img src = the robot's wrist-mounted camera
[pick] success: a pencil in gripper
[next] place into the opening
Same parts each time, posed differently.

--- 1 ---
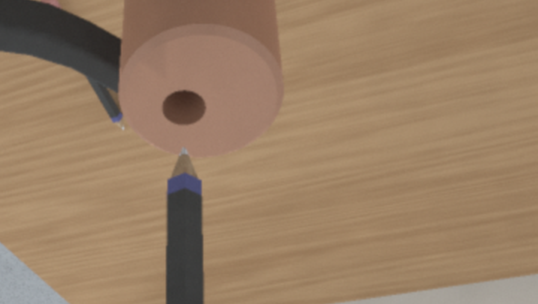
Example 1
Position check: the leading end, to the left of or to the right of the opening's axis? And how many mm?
0.0 mm

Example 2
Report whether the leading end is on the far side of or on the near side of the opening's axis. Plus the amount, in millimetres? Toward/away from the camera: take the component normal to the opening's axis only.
0.0 mm
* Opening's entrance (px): [183, 108]
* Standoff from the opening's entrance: 13.4 mm

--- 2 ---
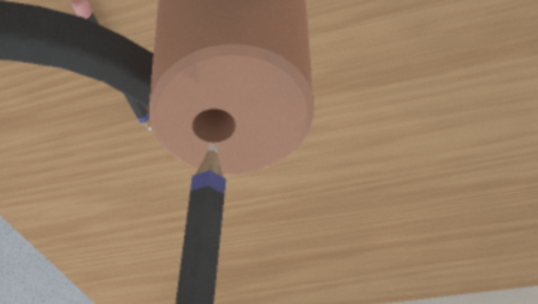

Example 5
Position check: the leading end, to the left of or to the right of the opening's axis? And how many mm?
0.1 mm left

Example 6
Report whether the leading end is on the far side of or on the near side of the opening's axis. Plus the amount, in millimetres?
4.8 mm to the near side
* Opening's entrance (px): [213, 125]
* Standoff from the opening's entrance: 11.7 mm

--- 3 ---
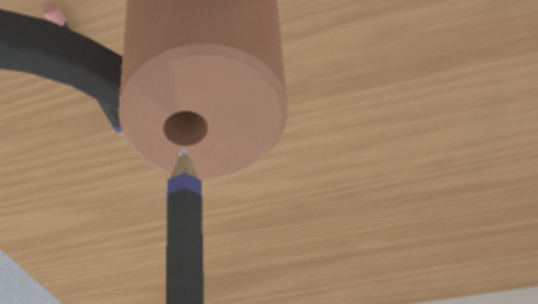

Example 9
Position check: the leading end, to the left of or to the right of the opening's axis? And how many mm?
0.3 mm left

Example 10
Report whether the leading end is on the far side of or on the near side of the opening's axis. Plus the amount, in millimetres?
0.1 mm to the far side
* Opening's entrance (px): [185, 128]
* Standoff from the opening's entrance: 6.3 mm

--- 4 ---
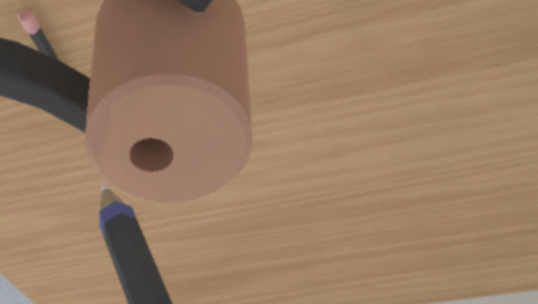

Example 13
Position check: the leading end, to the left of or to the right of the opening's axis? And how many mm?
10.1 mm left

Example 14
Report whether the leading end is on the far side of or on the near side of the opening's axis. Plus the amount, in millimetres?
4.8 mm to the far side
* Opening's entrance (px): [151, 155]
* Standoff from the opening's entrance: 5.4 mm

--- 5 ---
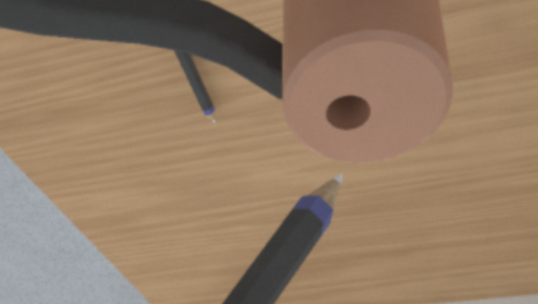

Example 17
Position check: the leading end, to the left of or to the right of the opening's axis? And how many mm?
2.3 mm left

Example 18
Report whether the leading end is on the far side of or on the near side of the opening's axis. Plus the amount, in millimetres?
0.5 mm to the near side
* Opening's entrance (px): [348, 112]
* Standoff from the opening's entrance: 20.1 mm

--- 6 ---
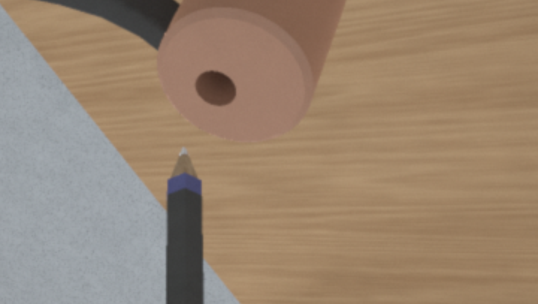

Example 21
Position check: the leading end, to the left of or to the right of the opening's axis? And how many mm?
1.0 mm left

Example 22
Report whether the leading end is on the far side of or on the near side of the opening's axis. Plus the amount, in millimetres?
1.1 mm to the near side
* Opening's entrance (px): [215, 88]
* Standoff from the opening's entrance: 22.7 mm

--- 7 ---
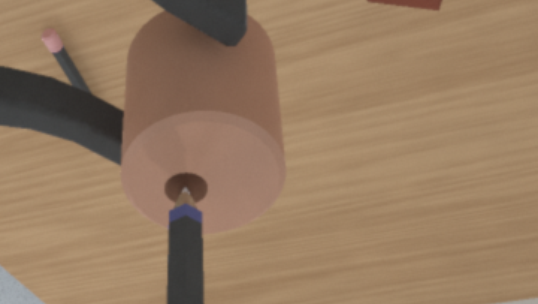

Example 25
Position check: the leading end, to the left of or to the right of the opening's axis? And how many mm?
0.2 mm left

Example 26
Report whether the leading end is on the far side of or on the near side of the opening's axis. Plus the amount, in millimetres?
0.1 mm to the near side
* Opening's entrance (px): [186, 188]
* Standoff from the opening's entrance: 0.2 mm

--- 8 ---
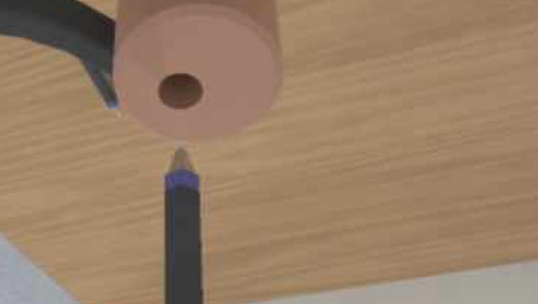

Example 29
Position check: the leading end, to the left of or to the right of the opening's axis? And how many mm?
0.1 mm right

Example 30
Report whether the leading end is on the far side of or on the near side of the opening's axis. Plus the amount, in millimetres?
4.3 mm to the far side
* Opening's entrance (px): [180, 91]
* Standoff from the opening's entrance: 11.2 mm
